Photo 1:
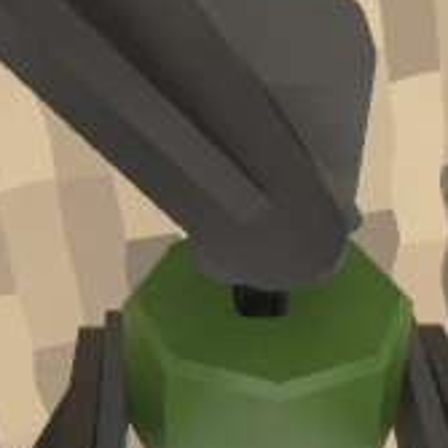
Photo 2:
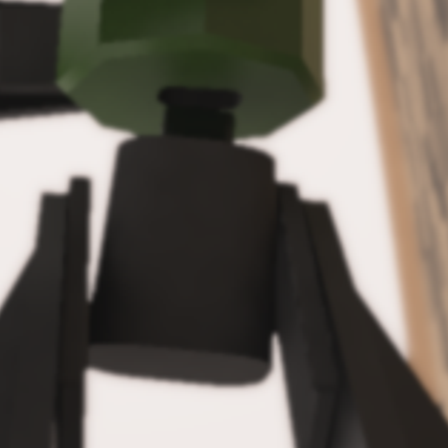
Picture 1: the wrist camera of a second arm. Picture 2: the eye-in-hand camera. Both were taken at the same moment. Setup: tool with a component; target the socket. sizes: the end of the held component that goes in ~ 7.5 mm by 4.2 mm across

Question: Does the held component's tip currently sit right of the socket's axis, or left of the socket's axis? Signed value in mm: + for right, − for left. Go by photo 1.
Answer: 0.2
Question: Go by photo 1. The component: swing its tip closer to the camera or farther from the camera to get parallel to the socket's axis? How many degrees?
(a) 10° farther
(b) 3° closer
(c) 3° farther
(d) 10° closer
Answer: b
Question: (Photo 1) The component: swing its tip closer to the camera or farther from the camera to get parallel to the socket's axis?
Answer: closer
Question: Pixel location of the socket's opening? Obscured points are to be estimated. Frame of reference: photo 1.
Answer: (259, 290)
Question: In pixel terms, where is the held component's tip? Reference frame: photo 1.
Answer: (262, 275)
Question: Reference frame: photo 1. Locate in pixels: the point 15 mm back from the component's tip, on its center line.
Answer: (269, 145)
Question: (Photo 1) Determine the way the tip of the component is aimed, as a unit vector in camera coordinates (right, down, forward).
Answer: [0.01, 0.84, 0.54]
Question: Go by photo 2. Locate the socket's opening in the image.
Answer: (199, 98)
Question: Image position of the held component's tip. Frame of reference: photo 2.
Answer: (199, 115)
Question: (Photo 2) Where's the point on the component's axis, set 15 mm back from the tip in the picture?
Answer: (186, 253)
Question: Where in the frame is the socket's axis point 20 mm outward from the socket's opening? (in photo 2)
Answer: (192, 284)
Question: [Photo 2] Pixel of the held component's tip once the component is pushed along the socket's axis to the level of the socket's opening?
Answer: (199, 98)
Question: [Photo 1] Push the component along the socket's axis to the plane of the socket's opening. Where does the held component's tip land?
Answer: (261, 290)
